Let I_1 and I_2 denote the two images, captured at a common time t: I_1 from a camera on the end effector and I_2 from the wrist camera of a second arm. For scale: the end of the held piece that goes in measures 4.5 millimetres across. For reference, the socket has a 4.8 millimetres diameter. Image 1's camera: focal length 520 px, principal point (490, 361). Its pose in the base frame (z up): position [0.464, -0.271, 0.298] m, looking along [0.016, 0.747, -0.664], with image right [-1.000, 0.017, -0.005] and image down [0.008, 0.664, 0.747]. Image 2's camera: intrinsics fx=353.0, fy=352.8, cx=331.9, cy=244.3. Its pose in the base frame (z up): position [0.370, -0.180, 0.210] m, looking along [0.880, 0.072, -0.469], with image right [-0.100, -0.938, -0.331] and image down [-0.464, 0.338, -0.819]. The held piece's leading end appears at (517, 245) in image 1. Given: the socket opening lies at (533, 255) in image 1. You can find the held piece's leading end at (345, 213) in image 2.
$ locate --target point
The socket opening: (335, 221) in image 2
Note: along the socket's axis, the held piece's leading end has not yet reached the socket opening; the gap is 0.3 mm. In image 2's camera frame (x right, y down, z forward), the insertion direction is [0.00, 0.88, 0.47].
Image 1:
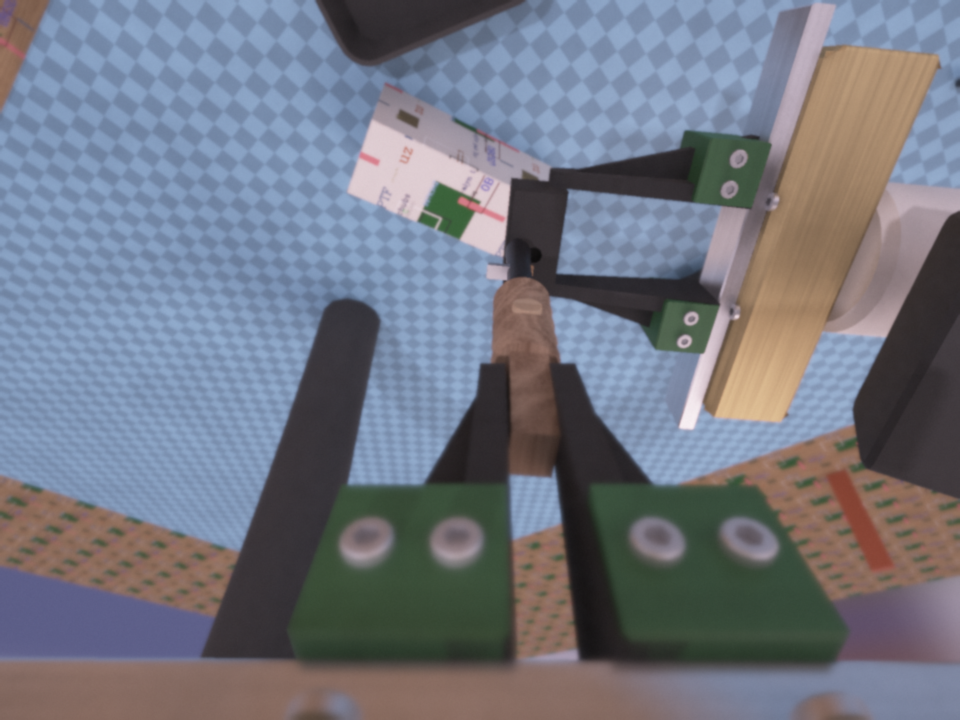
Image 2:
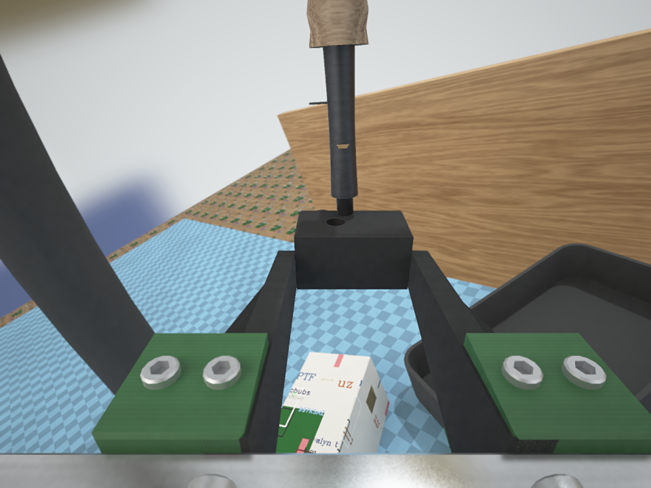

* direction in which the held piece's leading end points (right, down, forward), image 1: [0.02, -0.53, 0.85]
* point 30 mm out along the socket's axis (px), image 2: (336, 97)
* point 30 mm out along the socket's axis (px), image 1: (541, 292)
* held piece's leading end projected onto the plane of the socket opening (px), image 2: (345, 213)
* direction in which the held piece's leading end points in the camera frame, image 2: [0.05, 0.89, 0.46]
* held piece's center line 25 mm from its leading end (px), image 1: (519, 278)

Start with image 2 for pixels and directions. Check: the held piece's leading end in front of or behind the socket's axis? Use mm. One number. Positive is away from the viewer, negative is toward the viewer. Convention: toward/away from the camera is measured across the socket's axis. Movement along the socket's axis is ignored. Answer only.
+5.3

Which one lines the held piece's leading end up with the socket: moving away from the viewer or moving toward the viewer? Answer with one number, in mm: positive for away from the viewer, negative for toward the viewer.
-5.3
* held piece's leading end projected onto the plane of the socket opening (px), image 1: (517, 245)
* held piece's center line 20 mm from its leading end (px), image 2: (342, 138)

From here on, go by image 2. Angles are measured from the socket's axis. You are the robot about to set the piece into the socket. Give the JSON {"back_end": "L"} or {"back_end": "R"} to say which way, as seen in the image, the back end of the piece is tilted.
{"back_end": "L"}

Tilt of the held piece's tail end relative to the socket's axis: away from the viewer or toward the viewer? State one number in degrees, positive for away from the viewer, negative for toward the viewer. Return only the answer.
+0.2

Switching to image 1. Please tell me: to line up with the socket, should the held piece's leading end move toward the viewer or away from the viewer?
away

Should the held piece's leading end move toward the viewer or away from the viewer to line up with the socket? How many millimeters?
4.0 mm away
